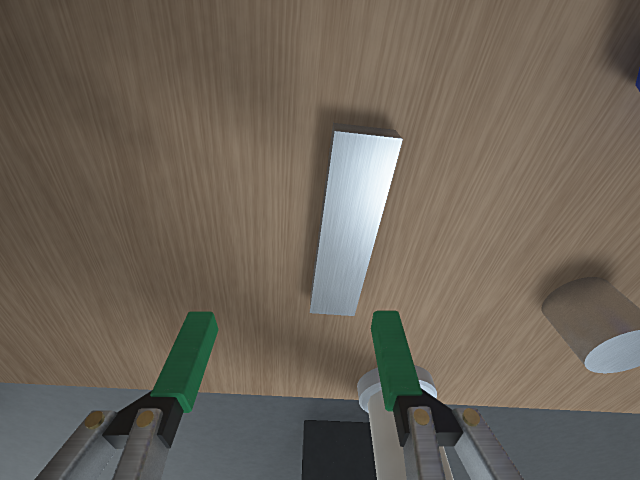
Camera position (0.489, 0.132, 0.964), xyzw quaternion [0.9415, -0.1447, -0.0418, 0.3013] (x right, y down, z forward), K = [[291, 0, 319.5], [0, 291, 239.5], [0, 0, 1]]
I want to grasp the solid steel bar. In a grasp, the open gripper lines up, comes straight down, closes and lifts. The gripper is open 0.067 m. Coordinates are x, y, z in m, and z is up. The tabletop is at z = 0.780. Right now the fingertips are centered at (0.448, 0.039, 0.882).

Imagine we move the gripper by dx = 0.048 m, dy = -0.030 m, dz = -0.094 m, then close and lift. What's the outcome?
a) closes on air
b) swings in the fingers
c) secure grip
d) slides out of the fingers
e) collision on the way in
e
